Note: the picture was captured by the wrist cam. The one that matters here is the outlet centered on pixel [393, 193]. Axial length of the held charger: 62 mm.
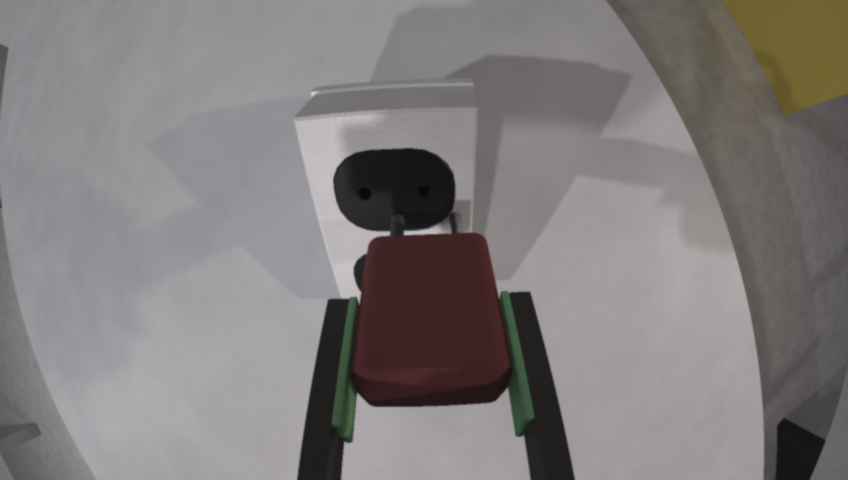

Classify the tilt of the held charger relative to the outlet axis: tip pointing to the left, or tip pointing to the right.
left

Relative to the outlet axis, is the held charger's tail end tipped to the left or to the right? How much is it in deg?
right, 1.7 degrees

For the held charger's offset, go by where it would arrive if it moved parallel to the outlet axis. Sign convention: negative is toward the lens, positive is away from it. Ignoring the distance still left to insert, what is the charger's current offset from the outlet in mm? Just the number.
8

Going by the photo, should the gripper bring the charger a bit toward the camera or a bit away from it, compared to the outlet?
A bit toward the camera, 8 mm.

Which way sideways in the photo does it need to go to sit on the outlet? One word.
left

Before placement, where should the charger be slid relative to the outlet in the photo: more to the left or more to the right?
It should be slid more to the left.

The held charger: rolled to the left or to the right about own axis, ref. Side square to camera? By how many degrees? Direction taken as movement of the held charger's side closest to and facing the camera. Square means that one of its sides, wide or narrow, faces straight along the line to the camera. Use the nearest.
left, 0.6 degrees

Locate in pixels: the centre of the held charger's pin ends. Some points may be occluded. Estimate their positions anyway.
(426, 217)

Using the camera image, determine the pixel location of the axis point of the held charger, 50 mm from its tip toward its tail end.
(430, 349)

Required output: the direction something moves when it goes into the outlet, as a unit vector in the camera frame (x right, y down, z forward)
[0.01, -0.65, 0.76]

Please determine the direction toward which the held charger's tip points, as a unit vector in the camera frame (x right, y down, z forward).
[-0.02, -0.65, 0.76]

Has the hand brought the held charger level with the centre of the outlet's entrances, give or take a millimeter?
yes

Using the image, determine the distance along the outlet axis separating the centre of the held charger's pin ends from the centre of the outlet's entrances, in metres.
0.000 m

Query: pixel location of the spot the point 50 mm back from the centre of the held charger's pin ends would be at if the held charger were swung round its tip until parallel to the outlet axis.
(424, 349)

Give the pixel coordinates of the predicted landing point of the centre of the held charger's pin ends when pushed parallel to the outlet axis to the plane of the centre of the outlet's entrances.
(426, 216)
